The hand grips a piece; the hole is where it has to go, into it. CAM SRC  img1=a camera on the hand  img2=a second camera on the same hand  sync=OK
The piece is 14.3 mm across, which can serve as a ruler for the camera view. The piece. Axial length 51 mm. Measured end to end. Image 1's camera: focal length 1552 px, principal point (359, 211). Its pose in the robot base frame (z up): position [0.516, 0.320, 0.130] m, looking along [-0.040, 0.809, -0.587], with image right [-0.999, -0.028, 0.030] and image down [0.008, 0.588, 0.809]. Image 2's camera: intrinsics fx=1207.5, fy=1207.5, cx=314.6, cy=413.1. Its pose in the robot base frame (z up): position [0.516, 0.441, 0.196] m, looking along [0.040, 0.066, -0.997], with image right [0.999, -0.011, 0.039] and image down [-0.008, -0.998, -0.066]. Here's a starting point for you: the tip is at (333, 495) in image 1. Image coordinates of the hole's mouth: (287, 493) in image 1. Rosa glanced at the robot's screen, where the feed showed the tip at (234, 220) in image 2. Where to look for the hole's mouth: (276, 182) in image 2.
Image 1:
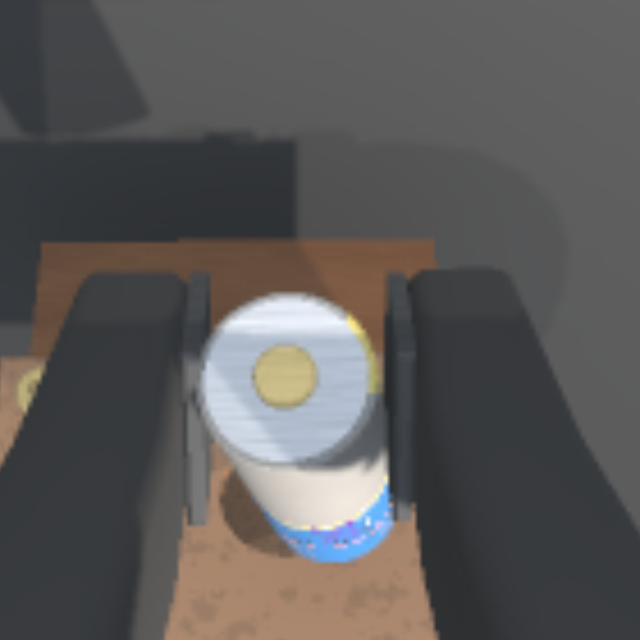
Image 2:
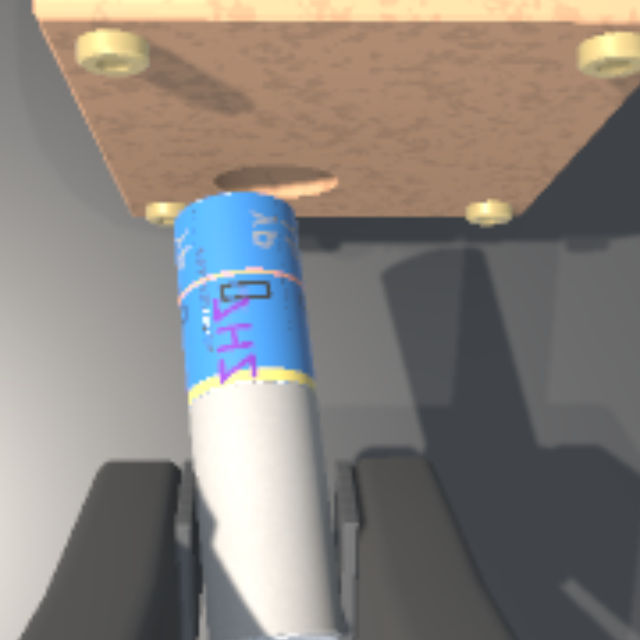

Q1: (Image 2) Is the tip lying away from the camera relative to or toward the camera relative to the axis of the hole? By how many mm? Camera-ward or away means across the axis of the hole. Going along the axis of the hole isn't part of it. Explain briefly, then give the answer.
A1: Image 2: tip at (234, 220), hole at (276, 182)
Image 1: tip at (333, 495), hole at (287, 493)
Let g be the gap along the axis, d the offset away from image 2's camera, and s the offset to the right in image 2
s ≈ -5.0 mm
In image 2 it looks 4.3 mm out along the axis: 0.97 g + 0.25 d = 4.3
In image 1 it looks -0.4 mm out along the axis: 0.43 g + 0.9 d + 0.02 s = -0.4
Solving: g = 5.2 mm, d = -2.8 mm
So: 2.8 mm toward
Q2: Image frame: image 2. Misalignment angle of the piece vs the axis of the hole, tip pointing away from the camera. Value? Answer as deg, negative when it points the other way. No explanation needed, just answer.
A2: 15
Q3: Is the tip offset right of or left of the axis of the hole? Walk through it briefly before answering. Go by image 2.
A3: Tip at (234, 220), hole at (276, 182)
Gap along the axis ≈ 5.3 mm
Pushed straight in, it lands at (234, 176)
Its miss has a component of 42.0 px left
Scale that way ≈ 8.43 px/mm
Offset = 42.0 / 8.43 = 5.0 mm
So: Left
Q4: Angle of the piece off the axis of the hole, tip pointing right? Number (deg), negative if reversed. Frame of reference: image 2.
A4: -5
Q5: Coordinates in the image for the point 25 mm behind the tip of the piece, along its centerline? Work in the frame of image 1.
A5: (313, 446)
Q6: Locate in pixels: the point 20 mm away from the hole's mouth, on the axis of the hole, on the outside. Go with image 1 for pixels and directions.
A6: (285, 406)
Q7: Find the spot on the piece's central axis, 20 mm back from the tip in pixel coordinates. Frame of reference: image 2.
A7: (250, 378)
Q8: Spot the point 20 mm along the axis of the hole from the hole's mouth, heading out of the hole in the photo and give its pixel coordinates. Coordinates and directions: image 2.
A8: (277, 347)
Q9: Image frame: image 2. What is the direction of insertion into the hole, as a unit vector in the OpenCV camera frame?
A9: [-0.01, -1.00, 0.07]
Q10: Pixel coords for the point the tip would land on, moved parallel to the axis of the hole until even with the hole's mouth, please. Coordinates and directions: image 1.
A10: (332, 516)
